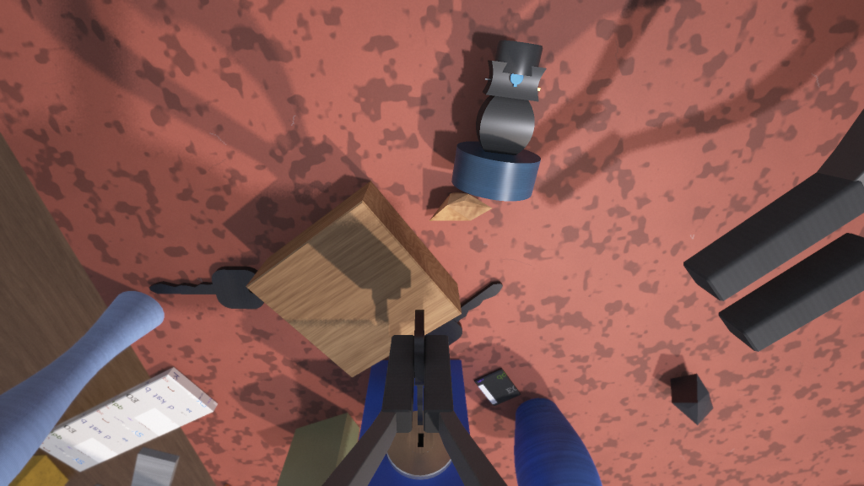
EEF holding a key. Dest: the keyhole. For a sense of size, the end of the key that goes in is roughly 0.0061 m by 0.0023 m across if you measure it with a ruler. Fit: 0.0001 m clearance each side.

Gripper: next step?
It's lined up and straight, so guide it straight in.

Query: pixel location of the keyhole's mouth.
(420, 440)

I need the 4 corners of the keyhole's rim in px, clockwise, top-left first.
(418, 433), (423, 433), (423, 447), (417, 447)

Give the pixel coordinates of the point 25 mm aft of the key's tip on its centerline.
(420, 380)

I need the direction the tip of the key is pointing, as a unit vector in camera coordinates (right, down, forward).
[-0.01, 0.89, 0.46]

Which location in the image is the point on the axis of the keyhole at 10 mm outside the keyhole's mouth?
(420, 424)

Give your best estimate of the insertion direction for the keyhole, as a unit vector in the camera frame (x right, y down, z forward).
[-0.01, 0.89, 0.46]

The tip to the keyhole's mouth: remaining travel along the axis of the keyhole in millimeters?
10.7 mm

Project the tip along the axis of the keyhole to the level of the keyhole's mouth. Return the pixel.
(420, 439)

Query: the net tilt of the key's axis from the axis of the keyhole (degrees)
0
